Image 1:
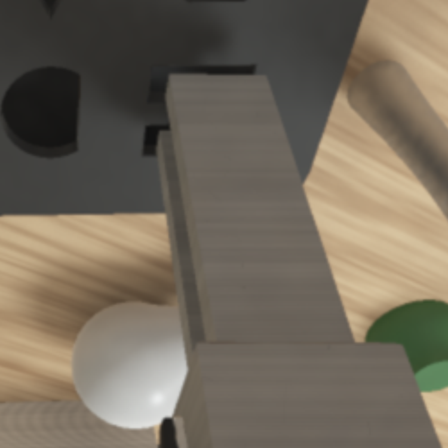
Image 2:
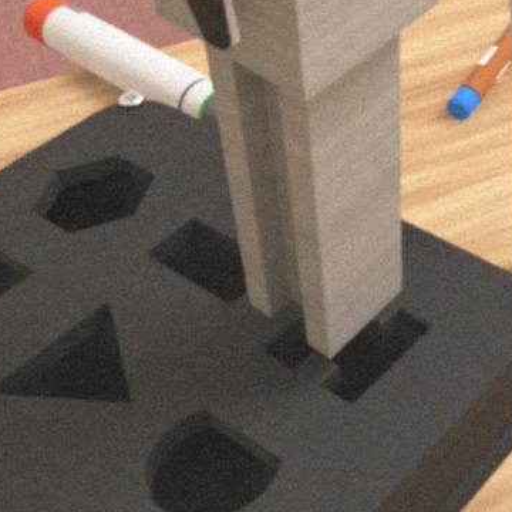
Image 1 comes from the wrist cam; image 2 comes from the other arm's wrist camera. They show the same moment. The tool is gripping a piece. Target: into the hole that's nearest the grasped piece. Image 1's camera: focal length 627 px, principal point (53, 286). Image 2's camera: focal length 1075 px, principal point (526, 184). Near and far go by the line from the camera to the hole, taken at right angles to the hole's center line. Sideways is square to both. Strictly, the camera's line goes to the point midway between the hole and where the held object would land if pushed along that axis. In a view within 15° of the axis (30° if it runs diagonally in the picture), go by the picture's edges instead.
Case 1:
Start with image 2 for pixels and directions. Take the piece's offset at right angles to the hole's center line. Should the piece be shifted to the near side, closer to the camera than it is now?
Yes
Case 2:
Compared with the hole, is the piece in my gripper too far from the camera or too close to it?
It's too far from the camera.
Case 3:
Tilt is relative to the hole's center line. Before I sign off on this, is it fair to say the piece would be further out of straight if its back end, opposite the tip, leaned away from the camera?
No
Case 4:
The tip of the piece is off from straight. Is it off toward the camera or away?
away
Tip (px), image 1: (208, 114)
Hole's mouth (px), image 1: (195, 113)
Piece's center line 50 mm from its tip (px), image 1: (242, 265)
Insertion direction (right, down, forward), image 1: [-0.03, -0.70, 0.72]
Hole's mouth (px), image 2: (347, 337)
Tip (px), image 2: (326, 296)
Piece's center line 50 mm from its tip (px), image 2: (312, 134)
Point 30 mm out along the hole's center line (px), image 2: (329, 240)
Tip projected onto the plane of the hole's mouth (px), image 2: (332, 326)
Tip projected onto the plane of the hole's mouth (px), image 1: (200, 96)
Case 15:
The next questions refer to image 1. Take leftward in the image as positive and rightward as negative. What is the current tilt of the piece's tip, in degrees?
-5.6°
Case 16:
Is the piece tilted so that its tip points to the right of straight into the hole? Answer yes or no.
yes
